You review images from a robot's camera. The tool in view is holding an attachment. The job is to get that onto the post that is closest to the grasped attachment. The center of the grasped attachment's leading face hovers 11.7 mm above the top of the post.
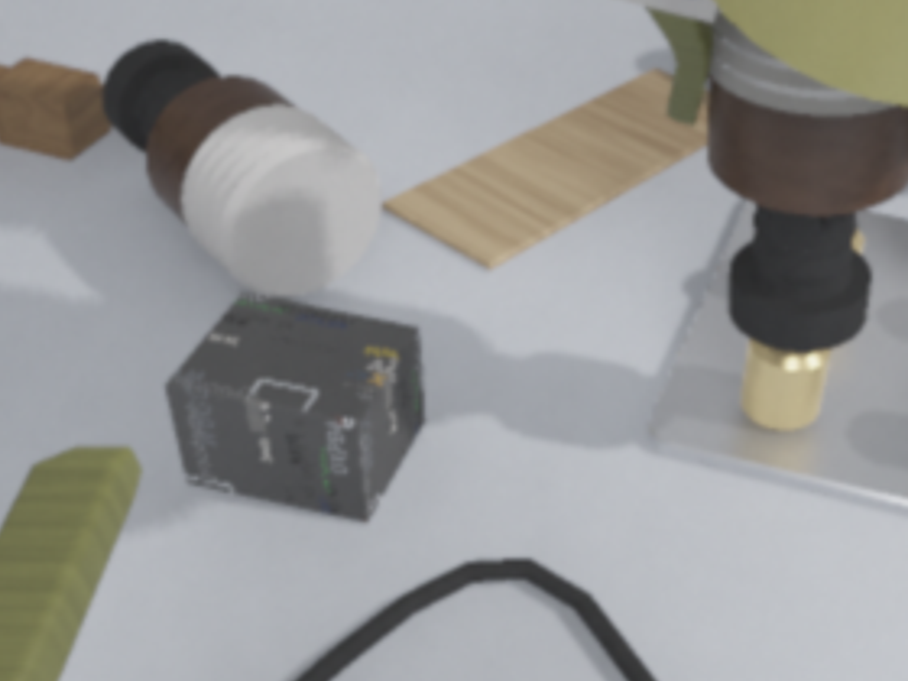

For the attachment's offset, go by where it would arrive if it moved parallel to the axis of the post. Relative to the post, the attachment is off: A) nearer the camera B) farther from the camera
A
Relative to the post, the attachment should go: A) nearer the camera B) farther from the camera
B
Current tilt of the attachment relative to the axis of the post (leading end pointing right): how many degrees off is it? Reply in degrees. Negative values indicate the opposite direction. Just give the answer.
4
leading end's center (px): (797, 310)
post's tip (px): (791, 337)
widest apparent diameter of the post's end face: 68 px
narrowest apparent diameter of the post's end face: 41 px
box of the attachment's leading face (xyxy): [727, 269, 867, 353]
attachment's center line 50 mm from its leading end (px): (815, 95)
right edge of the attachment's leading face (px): (867, 317)
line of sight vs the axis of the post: 52°
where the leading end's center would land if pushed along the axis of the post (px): (789, 352)
